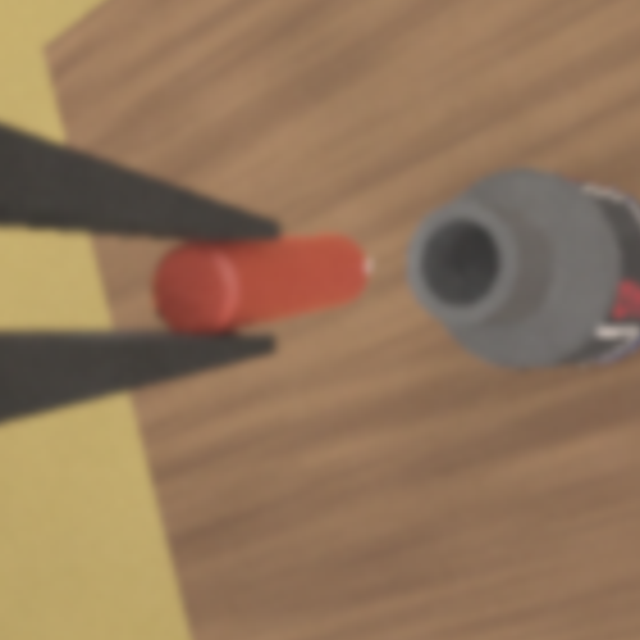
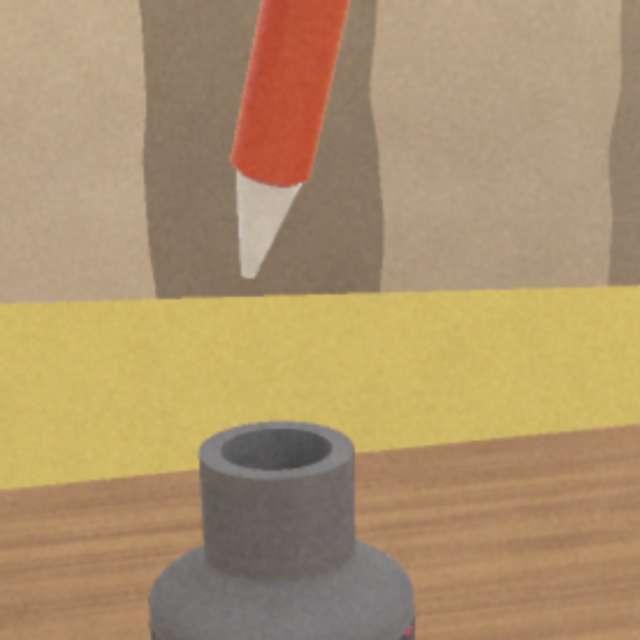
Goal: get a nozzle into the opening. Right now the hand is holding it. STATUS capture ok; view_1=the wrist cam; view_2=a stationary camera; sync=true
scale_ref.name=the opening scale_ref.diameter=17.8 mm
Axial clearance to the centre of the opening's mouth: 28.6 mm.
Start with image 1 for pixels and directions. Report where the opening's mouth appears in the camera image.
(459, 262)
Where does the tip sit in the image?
(367, 265)
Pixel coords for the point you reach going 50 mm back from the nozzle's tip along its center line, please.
(252, 281)
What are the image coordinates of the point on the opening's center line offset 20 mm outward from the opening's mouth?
(407, 258)
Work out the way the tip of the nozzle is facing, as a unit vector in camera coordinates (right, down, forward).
[0.37, -0.04, 0.93]
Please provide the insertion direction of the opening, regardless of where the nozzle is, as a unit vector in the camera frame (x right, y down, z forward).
[0.59, 0.04, 0.81]
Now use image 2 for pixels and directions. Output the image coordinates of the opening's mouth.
(276, 448)
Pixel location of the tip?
(247, 275)
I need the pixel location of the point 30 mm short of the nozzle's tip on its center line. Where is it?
(288, 82)
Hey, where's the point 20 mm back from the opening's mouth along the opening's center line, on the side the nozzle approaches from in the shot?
(272, 327)
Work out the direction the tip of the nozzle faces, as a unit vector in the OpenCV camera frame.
[-0.21, 0.81, 0.54]
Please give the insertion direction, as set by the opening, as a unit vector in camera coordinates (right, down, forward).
[0.02, 0.90, 0.44]
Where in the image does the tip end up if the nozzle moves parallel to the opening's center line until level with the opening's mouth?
(255, 452)
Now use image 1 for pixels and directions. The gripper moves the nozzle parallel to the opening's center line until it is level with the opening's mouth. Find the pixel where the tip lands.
(445, 271)
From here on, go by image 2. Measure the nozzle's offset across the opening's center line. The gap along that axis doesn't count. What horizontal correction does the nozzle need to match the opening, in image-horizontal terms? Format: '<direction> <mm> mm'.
right 3 mm
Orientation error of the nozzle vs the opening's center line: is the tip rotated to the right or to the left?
Left
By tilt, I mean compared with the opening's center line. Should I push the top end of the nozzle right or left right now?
Left
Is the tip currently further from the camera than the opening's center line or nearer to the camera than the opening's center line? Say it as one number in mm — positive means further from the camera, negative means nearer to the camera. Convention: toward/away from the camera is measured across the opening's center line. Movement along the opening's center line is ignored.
-1
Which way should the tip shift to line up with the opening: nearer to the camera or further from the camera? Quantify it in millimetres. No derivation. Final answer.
Further, 1 mm
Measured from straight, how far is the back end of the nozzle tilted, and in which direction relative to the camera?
8°, toward the camera
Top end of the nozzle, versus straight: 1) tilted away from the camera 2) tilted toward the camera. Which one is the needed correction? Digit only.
1
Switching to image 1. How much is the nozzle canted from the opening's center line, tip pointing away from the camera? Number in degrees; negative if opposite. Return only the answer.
15
